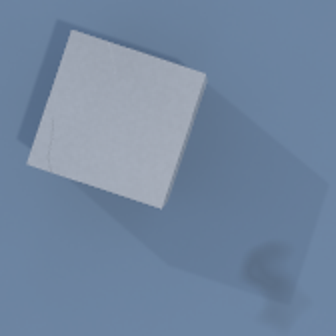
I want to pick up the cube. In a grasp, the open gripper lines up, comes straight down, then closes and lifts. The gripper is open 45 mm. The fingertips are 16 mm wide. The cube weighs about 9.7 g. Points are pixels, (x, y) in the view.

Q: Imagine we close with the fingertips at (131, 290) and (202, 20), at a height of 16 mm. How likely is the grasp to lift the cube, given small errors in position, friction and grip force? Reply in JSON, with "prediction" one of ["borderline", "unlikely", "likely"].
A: {"prediction": "likely"}
